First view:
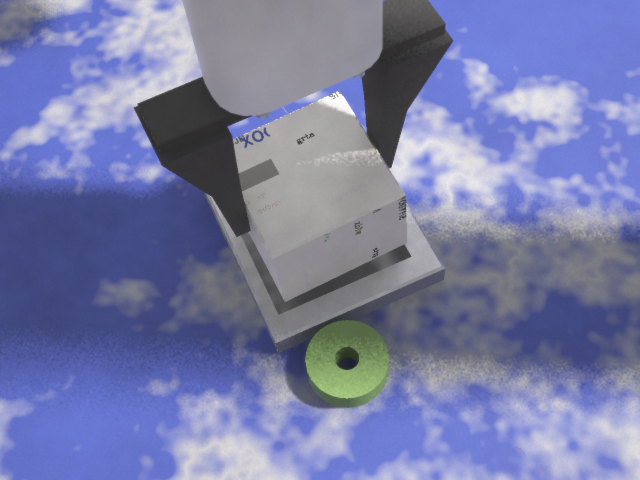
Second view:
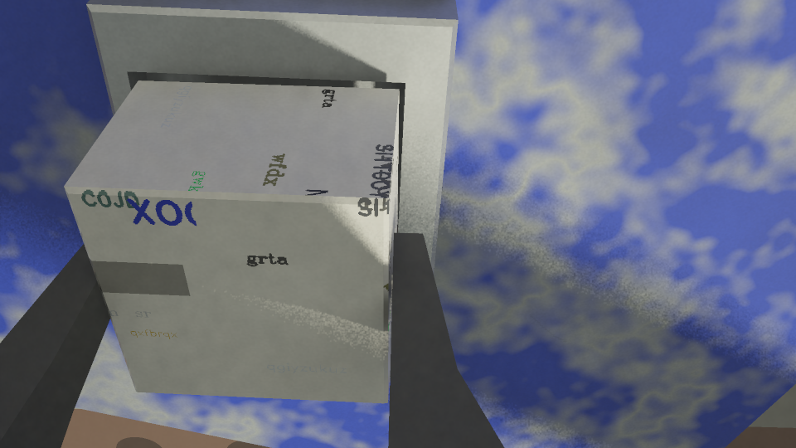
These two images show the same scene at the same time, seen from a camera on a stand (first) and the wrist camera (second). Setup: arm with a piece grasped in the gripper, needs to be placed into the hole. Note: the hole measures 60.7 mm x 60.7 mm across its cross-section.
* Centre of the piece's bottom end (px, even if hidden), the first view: (317, 220)
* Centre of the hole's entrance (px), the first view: (315, 228)
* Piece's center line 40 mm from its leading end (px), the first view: (307, 171)
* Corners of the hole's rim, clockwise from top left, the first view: (224, 200), (349, 148), (411, 256), (278, 314)
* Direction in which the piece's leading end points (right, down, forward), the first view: [0.09, 0.46, 0.88]
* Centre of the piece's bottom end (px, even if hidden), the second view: (280, 188)
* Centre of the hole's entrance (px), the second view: (276, 189)
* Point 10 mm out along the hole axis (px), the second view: (270, 214)
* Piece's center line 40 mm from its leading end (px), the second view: (245, 308)
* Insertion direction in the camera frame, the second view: [0.01, -0.63, 0.78]
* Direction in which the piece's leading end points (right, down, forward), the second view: [0.05, -0.63, 0.78]
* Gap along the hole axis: 2 mm
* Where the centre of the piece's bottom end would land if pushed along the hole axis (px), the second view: (282, 183)
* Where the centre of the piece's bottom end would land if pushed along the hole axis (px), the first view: (317, 223)
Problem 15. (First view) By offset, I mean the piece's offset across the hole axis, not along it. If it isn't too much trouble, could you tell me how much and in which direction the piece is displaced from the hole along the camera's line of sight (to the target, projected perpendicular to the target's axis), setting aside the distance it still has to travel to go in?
2 mm away from the camera
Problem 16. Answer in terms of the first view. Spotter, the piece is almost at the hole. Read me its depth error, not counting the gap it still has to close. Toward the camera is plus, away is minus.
-2 mm
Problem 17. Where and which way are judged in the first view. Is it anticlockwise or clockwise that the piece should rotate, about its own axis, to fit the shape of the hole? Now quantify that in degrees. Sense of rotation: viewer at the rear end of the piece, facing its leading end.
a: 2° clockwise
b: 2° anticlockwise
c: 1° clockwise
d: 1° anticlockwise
a
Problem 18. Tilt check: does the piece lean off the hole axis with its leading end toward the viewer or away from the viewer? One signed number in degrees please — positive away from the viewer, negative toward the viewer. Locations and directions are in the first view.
1
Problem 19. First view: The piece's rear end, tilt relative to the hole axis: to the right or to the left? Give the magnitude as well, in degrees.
Left, 2°
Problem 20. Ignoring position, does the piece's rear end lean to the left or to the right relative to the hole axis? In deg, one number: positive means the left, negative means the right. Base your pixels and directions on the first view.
2
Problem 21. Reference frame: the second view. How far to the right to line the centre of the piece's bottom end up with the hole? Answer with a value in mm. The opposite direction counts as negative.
-1
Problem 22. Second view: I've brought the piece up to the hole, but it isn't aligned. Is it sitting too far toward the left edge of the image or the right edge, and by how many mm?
The right edge, 1 mm
